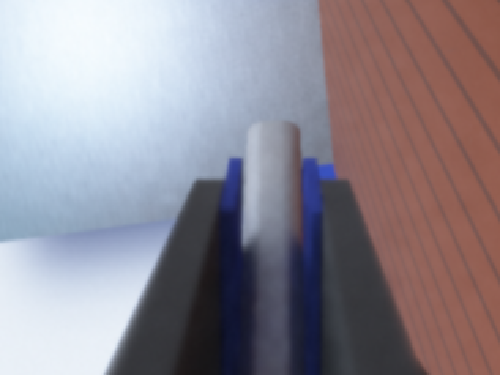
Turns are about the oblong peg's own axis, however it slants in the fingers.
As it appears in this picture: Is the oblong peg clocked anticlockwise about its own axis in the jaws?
Yes

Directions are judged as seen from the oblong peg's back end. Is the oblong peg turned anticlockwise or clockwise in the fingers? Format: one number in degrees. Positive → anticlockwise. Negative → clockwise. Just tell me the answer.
5
